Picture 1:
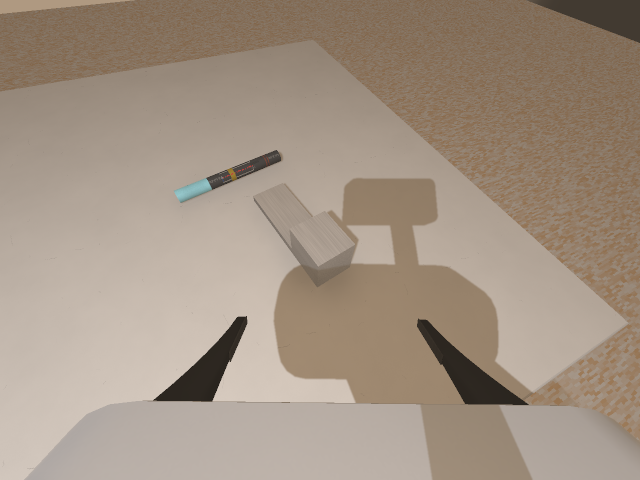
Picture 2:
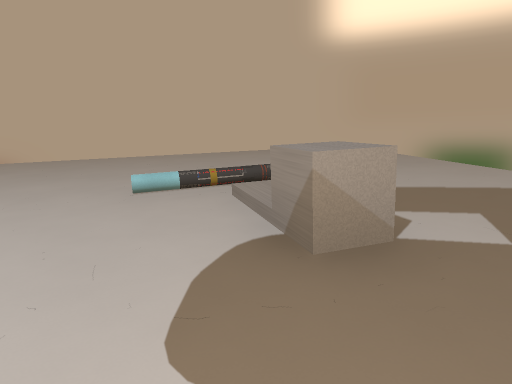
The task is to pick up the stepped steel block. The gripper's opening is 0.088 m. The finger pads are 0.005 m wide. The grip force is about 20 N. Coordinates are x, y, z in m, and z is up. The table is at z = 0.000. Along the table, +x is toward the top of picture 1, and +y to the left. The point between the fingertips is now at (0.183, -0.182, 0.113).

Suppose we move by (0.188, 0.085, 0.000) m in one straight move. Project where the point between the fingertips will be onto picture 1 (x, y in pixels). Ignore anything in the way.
(232, 112)

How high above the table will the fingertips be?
0.113 m

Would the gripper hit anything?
No.

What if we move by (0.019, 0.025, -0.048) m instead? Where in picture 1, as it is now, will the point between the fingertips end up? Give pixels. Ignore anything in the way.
(292, 314)

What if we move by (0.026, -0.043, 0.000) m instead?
(406, 277)
